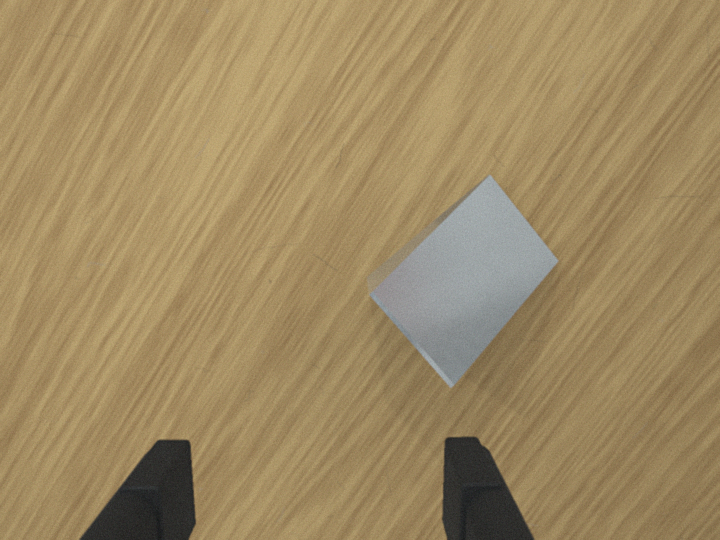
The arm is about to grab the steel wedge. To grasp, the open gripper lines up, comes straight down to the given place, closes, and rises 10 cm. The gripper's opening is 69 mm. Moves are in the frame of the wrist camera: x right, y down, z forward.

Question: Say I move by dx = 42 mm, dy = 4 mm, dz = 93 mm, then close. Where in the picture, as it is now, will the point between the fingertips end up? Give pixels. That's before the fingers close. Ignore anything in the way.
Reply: [425, 404]

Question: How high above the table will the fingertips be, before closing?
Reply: 17 mm

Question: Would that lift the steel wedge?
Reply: No

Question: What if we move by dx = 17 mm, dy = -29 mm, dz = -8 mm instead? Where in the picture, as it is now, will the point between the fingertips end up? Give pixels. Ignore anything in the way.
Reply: [381, 385]

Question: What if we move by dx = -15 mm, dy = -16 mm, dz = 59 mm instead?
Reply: [293, 377]

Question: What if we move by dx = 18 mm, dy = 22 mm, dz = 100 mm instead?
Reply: [373, 437]

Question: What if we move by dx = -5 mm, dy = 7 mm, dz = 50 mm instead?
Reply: [317, 443]
